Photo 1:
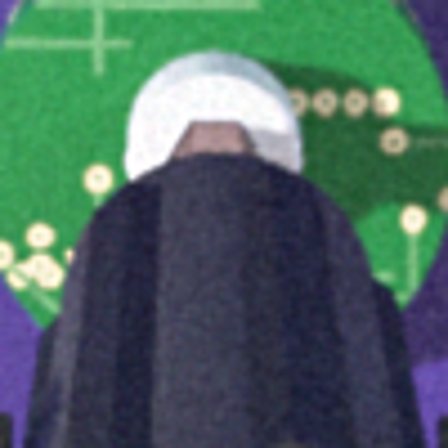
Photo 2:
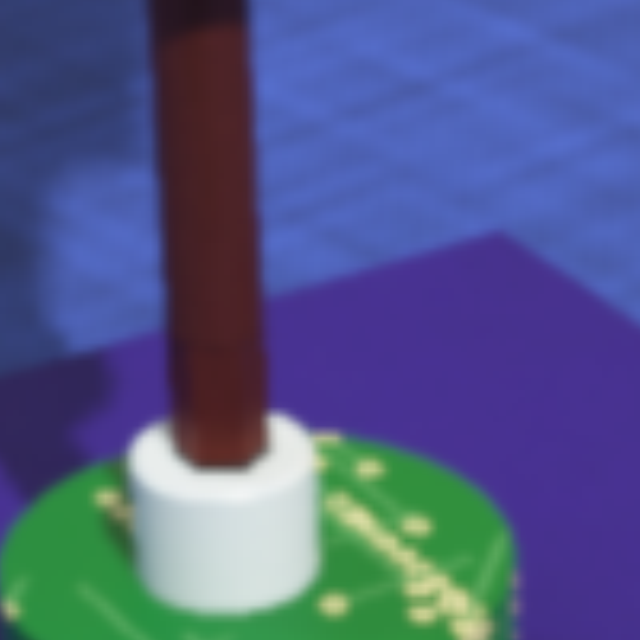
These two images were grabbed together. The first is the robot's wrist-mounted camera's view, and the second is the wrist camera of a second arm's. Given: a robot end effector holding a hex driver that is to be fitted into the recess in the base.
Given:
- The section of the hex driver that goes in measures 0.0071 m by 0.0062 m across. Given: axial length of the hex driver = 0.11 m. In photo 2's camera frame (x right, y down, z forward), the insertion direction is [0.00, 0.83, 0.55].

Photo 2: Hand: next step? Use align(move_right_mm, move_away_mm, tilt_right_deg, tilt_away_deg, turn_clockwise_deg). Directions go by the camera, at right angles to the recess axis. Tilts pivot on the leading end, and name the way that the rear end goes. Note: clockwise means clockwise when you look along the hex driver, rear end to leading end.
align(0.0, -0.1, 0, 0, 0)
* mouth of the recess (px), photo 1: [214, 162]
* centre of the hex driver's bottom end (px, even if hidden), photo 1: [216, 163]
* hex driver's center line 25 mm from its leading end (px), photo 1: [218, 245]
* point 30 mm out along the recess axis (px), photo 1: [217, 263]
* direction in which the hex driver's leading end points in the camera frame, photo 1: [0.01, -0.10, 1.00]
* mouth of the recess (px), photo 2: [222, 450]
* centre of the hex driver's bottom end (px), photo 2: [221, 447]
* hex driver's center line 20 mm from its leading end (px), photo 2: [208, 192]
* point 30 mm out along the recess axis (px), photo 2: [201, 58]
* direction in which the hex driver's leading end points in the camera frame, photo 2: [0.00, 0.83, 0.55]
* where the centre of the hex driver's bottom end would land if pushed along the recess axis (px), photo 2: [221, 449]
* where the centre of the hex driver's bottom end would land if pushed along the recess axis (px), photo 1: [216, 162]
